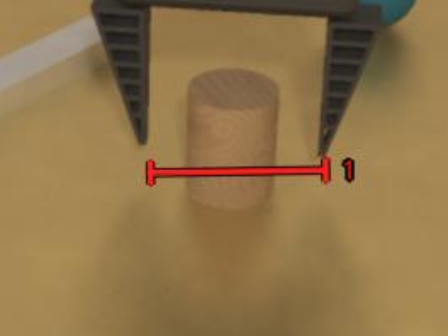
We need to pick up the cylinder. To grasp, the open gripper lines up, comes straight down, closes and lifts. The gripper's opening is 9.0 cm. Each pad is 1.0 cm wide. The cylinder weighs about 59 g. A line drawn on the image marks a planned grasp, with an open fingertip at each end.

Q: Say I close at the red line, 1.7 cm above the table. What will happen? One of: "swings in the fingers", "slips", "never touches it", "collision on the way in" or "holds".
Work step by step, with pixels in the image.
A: Open fingertips: (150, 173) and (325, 170)
Way in: clear.
The fingers overlap it by 4.0 cm from their tips.
Width at the pads: 4.4 cm
Once gripped, the pads press on it about 15° from head-on.
Weight: about 59 g
Center of mass: (231, 138), 1.5 cm horizontally from the middle of where it's gripped
The pads can hold that.
Answer: holds
